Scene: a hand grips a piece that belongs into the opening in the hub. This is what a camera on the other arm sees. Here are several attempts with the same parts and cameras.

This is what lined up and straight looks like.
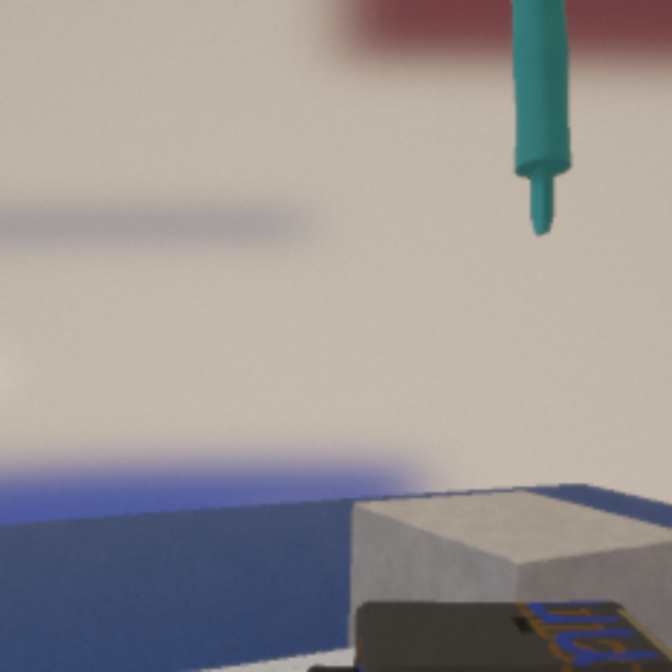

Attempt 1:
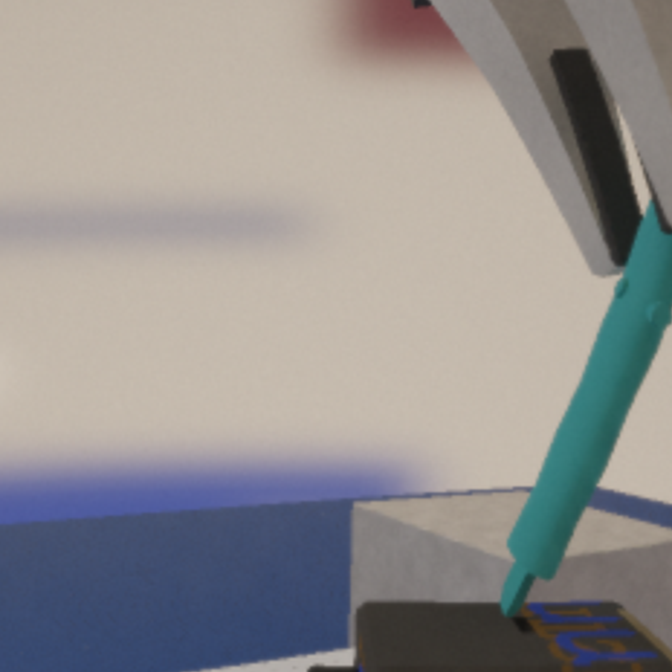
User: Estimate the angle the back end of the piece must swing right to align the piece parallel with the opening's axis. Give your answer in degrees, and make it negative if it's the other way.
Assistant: -20

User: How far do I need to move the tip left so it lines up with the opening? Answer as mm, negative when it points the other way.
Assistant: -2
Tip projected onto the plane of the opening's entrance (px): (504, 616)
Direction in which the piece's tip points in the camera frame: [-0.32, 0.87, 0.38]

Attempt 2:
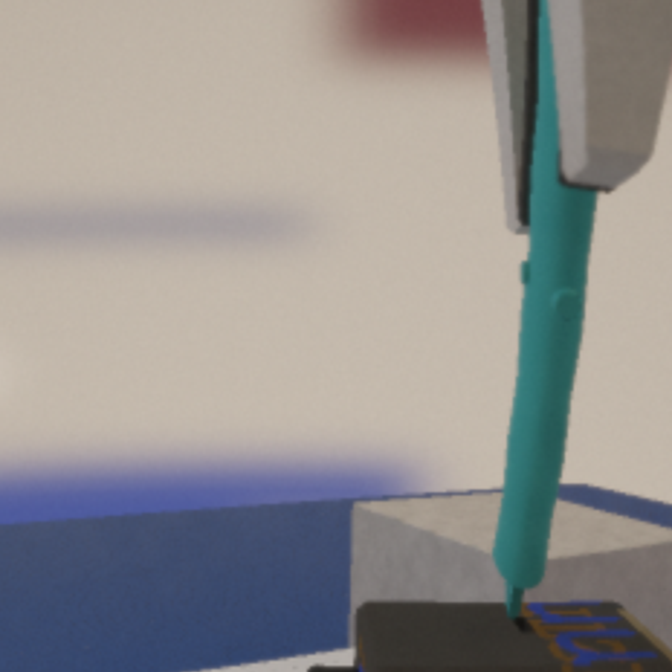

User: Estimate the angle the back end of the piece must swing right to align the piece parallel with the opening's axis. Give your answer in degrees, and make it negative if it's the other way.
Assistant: -4

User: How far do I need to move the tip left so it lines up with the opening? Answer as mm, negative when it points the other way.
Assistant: -2
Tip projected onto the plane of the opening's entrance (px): (509, 622)
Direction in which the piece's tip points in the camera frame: [0.01, 0.83, 0.56]

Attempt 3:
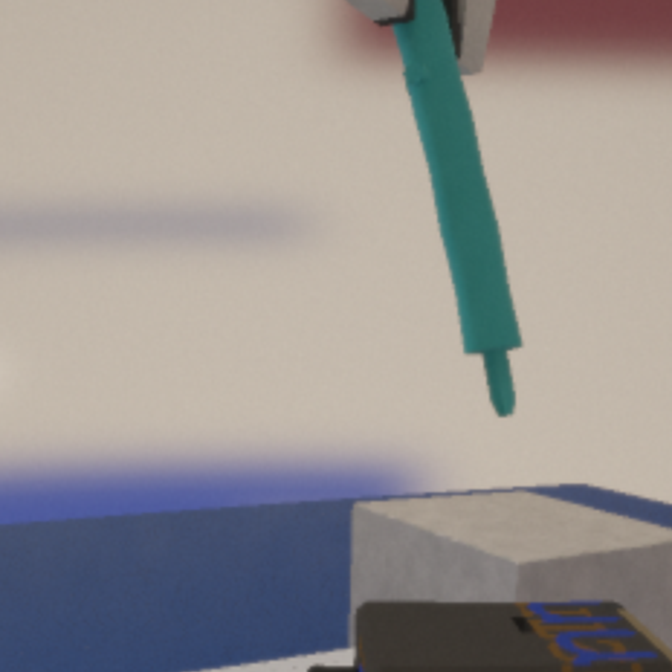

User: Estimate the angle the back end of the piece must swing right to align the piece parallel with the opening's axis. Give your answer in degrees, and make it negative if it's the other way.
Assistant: +12

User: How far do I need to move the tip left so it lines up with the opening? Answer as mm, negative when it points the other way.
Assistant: -3
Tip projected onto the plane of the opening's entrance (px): (493, 623)
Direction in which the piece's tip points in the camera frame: [0.18, 0.98, 0.12]

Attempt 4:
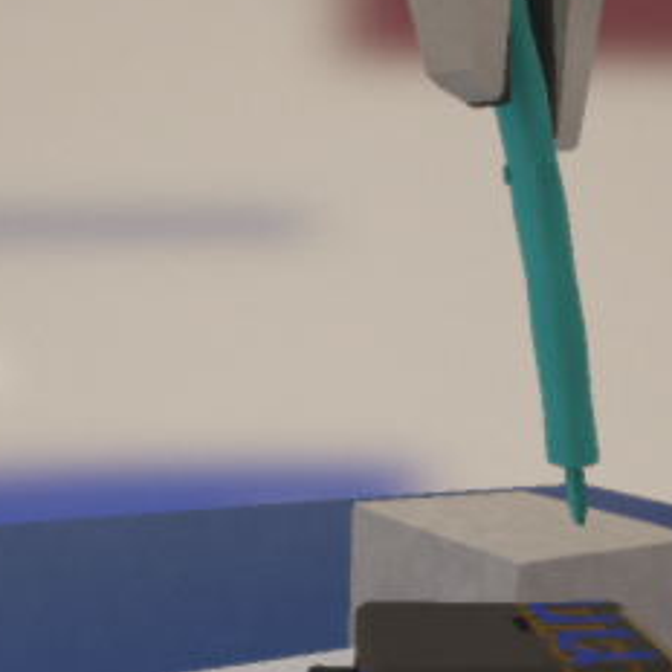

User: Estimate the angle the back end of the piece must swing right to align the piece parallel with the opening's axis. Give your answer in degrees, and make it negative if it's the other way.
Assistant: +9

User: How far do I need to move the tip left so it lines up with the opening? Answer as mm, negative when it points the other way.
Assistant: +5
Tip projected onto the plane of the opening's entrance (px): (568, 624)
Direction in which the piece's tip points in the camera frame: [0.16, 0.96, 0.23]

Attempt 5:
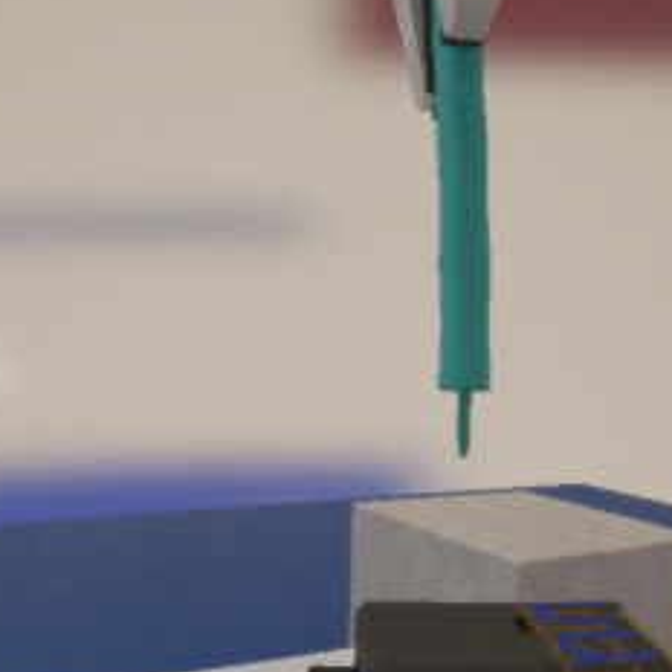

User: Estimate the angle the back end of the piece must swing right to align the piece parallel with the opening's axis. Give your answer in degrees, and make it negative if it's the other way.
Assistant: +2

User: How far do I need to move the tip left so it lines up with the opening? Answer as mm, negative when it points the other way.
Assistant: -8
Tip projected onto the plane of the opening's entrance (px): (453, 626)
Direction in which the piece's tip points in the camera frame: [-0.01, 0.99, 0.12]

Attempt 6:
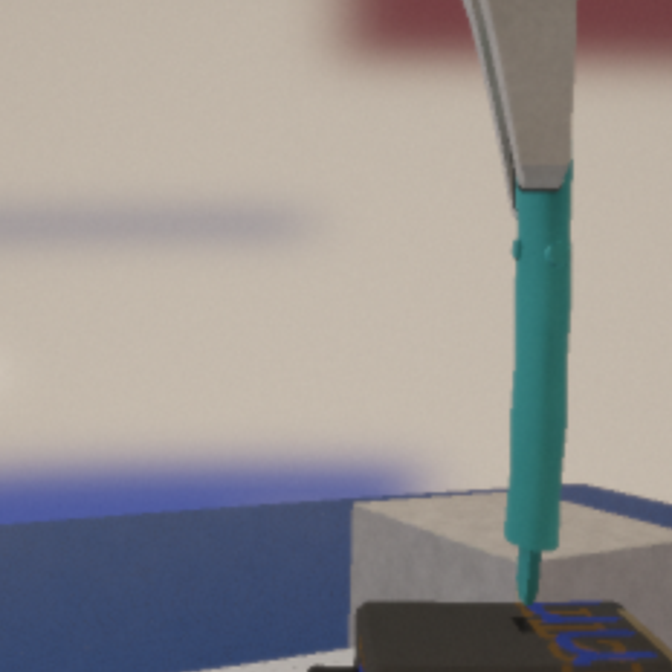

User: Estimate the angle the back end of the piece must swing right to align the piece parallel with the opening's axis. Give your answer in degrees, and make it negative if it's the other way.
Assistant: 0

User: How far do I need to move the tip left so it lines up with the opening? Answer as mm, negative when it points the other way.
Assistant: 0
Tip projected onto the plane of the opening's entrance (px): (523, 624)
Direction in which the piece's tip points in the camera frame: [-0.01, 0.97, 0.23]

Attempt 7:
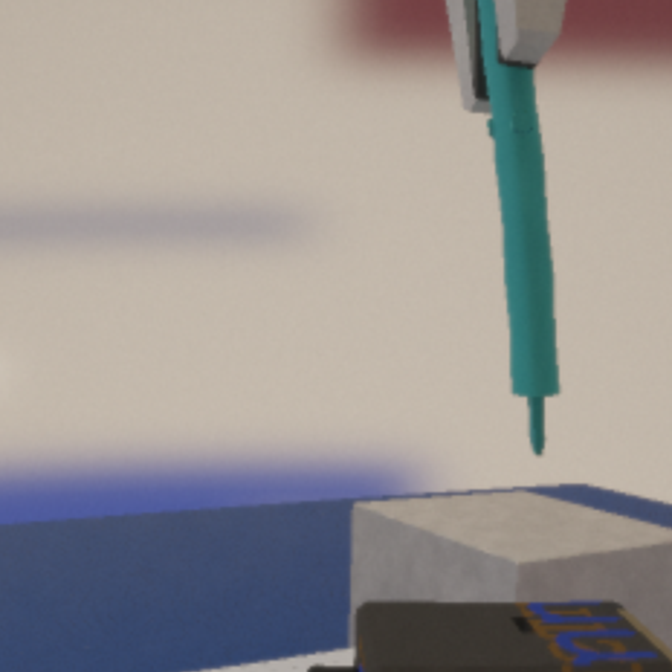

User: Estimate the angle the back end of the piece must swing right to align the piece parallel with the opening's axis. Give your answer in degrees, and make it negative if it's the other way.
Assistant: +5

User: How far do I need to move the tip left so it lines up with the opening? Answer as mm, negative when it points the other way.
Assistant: 0
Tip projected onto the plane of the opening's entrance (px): (526, 604)
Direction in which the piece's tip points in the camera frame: [0.08, 0.97, 0.24]
